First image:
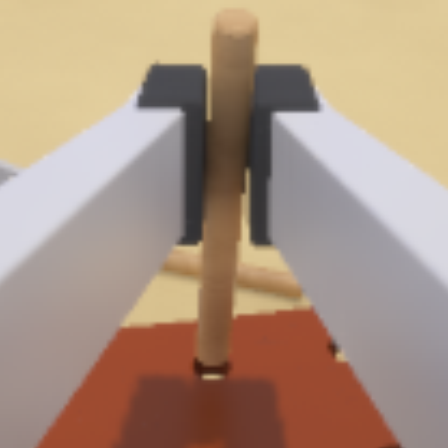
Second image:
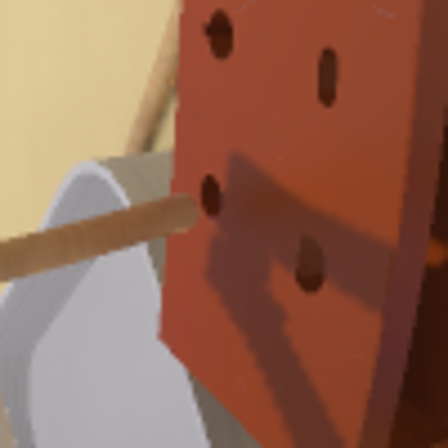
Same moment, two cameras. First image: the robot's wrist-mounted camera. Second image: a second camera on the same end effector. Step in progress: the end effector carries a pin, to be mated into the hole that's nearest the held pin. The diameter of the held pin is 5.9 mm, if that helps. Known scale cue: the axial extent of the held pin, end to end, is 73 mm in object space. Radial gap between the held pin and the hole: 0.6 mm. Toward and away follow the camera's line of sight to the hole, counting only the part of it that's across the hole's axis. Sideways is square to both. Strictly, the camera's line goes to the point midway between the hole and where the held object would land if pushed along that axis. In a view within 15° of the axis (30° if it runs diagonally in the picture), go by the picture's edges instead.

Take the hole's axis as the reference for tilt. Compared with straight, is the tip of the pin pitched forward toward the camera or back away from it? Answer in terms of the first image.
The tip is pitched back away from the camera.
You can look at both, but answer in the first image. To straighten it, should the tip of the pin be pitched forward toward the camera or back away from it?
The tip should be pitched forward toward the camera.
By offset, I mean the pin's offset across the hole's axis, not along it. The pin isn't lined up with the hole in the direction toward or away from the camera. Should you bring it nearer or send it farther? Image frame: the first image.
Farther
